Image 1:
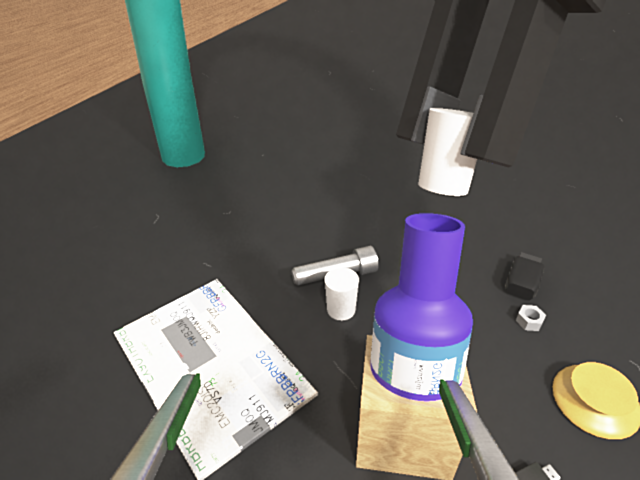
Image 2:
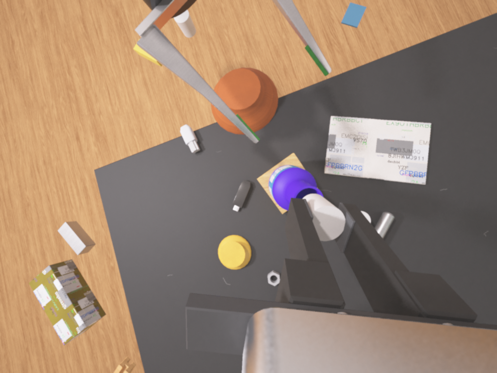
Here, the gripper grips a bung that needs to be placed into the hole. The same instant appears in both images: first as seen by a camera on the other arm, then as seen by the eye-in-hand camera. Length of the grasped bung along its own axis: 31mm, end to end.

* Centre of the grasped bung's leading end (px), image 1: [442, 187]
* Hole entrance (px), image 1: [434, 222]
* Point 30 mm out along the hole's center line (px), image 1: [443, 155]
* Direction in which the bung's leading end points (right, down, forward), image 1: [-0.11, 0.93, 0.36]
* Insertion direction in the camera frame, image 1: [-0.03, 0.93, 0.37]
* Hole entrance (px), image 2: [308, 201]
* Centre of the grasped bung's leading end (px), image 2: [312, 206]
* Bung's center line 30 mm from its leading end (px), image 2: [325, 222]
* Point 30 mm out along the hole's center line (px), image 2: [321, 212]
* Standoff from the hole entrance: 16.3 mm
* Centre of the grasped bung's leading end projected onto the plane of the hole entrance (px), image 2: [306, 201]
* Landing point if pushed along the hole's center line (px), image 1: [438, 223]

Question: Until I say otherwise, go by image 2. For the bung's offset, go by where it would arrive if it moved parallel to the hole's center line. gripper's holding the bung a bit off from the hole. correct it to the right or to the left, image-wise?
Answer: to the right

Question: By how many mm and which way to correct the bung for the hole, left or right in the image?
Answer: 1.5 mm right

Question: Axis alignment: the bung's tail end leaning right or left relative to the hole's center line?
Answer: Left

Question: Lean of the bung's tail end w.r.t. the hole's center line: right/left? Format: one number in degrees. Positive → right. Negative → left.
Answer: -3

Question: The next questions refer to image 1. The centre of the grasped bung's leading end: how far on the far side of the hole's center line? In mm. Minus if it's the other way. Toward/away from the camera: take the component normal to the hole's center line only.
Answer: -0.6
